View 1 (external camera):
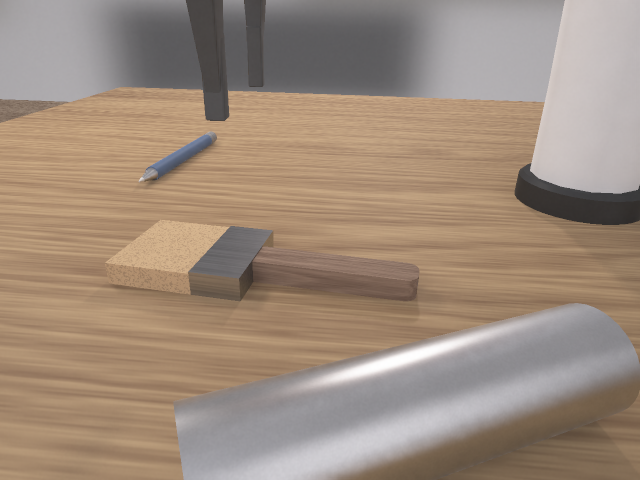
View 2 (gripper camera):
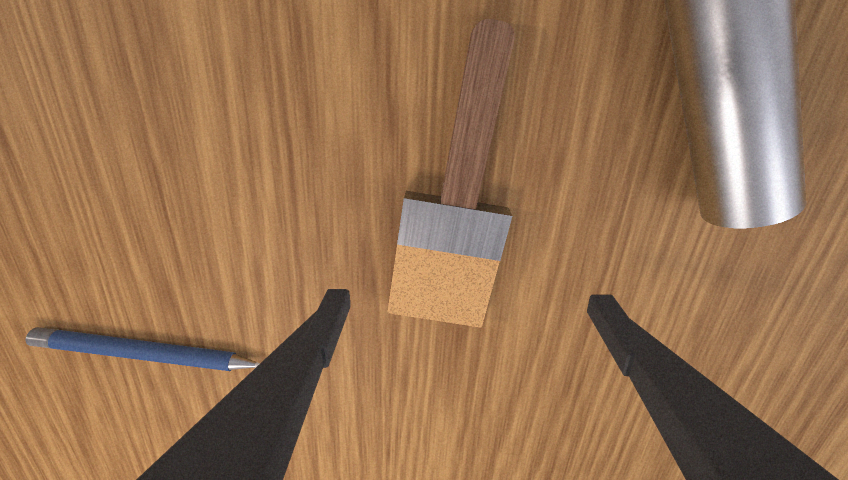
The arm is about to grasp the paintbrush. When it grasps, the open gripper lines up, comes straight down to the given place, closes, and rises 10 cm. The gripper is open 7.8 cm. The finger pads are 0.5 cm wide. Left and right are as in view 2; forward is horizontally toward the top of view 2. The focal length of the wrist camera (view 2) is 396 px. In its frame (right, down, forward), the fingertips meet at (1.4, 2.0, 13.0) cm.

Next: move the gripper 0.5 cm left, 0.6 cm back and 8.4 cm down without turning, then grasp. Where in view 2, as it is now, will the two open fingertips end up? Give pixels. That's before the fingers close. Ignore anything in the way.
(375, 220) and (523, 222)

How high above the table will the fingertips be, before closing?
0.7 cm

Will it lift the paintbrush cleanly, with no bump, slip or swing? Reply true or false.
true

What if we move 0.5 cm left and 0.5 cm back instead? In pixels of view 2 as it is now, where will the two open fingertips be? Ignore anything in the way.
(336, 309) and (569, 314)

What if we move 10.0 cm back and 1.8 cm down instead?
(374, 454) and (538, 460)

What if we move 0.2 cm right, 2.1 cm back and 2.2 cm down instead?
(369, 312) and (564, 317)

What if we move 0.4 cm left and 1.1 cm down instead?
(347, 280) and (566, 285)

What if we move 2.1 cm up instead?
(335, 337) and (612, 344)

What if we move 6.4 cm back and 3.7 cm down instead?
(376, 368) and (538, 373)

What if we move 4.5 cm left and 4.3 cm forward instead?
(186, 169) and (454, 172)
